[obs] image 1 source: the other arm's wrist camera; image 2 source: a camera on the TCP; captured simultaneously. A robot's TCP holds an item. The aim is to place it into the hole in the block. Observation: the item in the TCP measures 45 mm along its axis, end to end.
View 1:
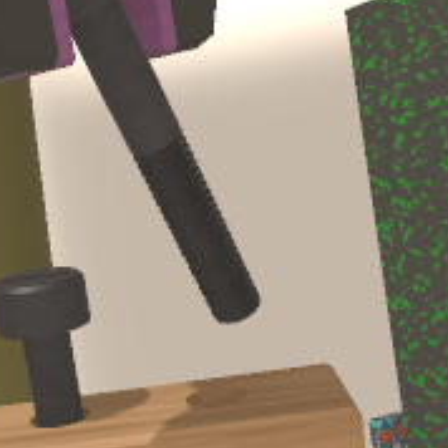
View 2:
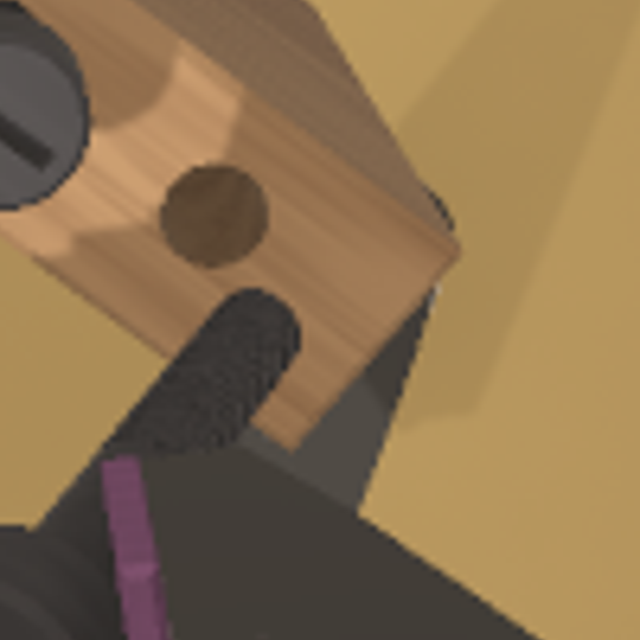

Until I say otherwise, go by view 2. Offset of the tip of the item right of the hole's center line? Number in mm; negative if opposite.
0.3
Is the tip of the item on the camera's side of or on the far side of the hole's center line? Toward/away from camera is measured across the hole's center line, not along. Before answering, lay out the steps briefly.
View 2: tip at [258, 329], hole at [214, 216]
View 1: tip at [237, 308], hole at [216, 396]
Let g be the gap along the axis, d the offset away from view 2's camera, and s the offset to the right in view 2
s ≈ 0.3 mm
In view 2 it looks 7.7 mm out along the axis: 0.34 g + 0.94 d = 7.7
In view 1 it looks 9.8 mm out along the axis: 0.95 g - 0.17 d + 0.27 s = 9.8
Solving: g = 11.0 mm, d = 4.2 mm
Answer: far side
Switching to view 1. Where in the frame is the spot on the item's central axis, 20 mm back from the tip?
[167, 163]
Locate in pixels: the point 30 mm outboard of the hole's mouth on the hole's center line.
[184, 146]
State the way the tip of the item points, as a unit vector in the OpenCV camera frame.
[0.43, 0.74, 0.52]
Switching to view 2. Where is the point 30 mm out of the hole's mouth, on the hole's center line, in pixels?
[273, 391]
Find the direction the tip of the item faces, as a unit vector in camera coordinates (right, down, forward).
[0.44, -0.24, 0.86]
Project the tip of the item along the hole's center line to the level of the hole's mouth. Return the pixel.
[237, 269]
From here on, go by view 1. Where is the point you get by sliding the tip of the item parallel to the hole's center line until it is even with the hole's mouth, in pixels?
[248, 397]
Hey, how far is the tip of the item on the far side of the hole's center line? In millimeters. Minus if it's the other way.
-1.9
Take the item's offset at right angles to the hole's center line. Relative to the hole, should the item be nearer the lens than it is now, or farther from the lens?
Farther
